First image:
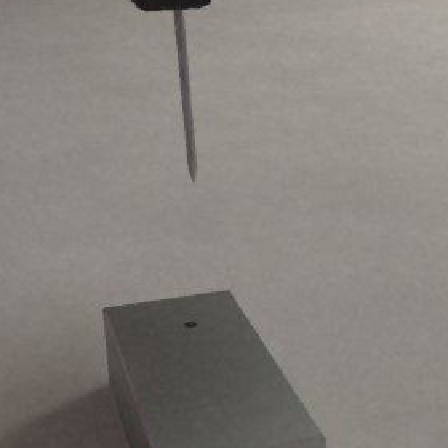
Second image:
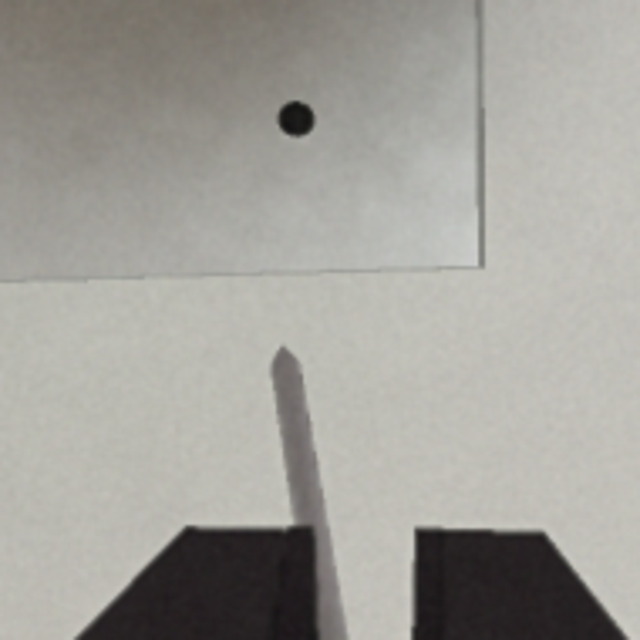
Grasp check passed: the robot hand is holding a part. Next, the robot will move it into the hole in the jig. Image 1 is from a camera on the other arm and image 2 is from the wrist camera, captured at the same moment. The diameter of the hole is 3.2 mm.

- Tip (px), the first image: x=194, y=182
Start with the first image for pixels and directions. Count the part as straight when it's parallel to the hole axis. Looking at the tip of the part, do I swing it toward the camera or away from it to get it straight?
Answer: Away
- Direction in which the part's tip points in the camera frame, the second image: [-0.14, -0.59, 0.80]
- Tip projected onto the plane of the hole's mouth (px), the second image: x=298, y=143
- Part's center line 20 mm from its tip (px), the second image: x=305, y=489
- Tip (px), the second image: x=282, y=347
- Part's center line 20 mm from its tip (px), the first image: x=185, y=93
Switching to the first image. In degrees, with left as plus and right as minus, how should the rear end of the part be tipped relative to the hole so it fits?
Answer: -3°
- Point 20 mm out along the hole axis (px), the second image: x=287, y=220
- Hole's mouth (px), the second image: x=296, y=119
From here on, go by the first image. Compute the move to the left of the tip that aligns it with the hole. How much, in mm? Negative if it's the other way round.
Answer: 2
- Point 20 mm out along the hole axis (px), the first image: x=187, y=250
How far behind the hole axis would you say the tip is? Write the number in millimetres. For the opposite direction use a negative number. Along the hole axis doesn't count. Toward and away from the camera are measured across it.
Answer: 1
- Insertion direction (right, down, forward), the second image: [-0.03, -0.62, 0.79]
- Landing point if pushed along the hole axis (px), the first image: x=199, y=323
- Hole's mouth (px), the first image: x=190, y=324
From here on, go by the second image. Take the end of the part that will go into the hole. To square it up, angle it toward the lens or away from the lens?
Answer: Toward the lens
